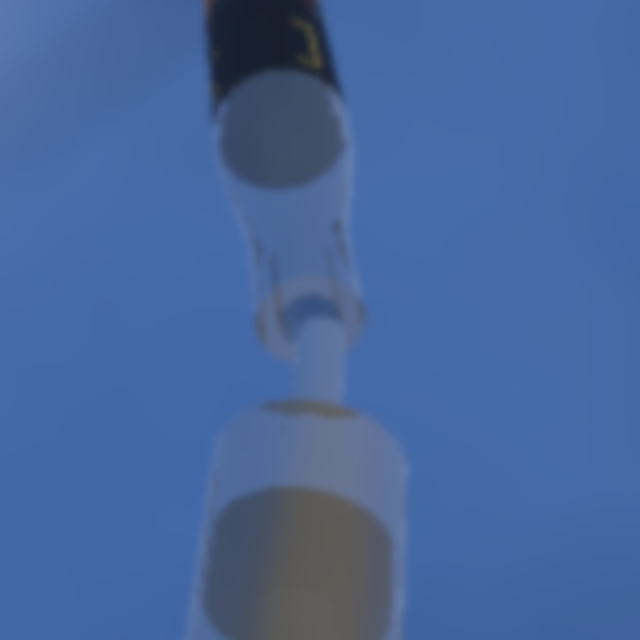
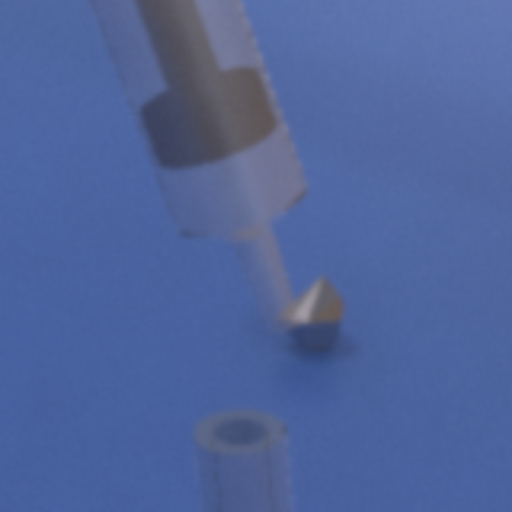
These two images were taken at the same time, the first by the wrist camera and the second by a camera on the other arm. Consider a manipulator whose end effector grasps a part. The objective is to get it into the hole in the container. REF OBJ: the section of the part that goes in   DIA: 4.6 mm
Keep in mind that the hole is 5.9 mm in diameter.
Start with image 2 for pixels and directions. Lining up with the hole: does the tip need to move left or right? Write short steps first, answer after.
Tip at (284, 324), hole at (239, 431)
Gap along the axis ≈ 11.1 mm
Pushed straight in, it lands at (291, 417)
Its miss has a component of 53.5 px right
Scale that way ≈ 9.21 px/mm
Offset = 53.5 / 9.21 = 5.8 mm
Final answer: left
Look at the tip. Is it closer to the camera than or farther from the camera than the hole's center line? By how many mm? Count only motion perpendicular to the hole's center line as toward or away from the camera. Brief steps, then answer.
Image 2: tip at (284, 324), hole at (239, 431)
Image 1: tip at (321, 332), hole at (310, 321)
Let g be the gap along the axis, d the offset away from image 2's camera, and s the offset to the right in image 2
s ≈ 5.8 mm
In image 2 it looks 11.0 mm out along the axis: 0.88 g + 0.47 d - 0.01 s = 11.0
In image 1 it looks 0.8 mm across the axis (right is positive): -0.85 d + 0.53 s = 0.8
Solving: g = 11.1 mm, d = 2.7 mm
Final answer: farther, 2.7 mm
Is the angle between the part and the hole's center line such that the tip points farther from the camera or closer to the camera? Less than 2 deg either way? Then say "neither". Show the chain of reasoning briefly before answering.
If it were straight, the part would be seen about 65° from end-on
It's seen about 69° from end-on
Its back end leans 69 - 65 = 4° farther from the camera, so its tip points closer to the camera
Final answer: closer
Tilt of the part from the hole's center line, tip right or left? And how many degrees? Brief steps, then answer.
Tip at (284, 324)
30 mm back along its center line: (191, 72)
If it were straight, that would be at (263, 61)
The difference has a component of 72.7 px left
At about 9.52 px/mm, that's 72.7 / 9.52 = 7.6 mm
Its back end leans asin(7.6 / 30) = 15° that way, so its tip points right
Final answer: right, 15 deg
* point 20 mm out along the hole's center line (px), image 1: (332, 458)
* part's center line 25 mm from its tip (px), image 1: (298, 580)
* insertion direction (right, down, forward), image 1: [0.03, -0.47, 0.88]
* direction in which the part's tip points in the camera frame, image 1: [0.17, -0.65, 0.74]
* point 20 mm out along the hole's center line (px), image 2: (224, 261)
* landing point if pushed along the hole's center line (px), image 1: (310, 263)
